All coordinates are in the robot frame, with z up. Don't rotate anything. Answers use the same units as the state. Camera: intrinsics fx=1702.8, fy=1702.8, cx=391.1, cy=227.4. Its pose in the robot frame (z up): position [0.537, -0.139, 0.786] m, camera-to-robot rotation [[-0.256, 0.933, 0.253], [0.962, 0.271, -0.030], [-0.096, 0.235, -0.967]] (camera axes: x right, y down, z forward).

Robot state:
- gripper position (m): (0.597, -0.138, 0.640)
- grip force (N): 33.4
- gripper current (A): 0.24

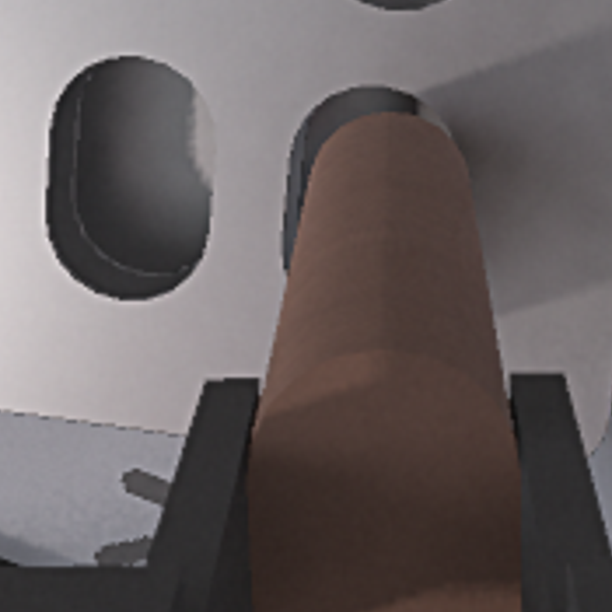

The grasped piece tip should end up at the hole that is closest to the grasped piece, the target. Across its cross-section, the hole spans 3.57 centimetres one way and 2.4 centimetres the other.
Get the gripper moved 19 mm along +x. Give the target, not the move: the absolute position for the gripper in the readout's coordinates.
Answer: (0.616, -0.138, 0.640)
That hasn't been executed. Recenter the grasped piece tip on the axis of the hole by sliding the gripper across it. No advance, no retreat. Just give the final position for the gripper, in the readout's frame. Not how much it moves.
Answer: (0.596, -0.142, 0.640)
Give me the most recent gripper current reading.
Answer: 0.24 A
